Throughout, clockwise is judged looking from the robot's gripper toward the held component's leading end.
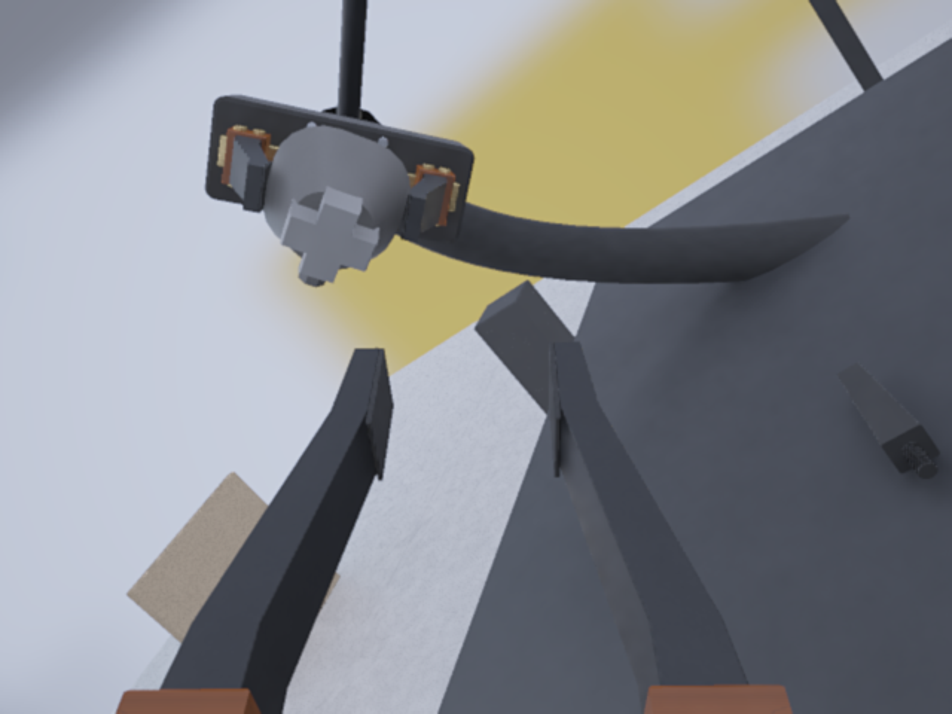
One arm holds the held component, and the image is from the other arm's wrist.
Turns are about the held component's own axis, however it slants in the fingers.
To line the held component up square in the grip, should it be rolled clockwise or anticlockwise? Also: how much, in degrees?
Clockwise, 9.5°
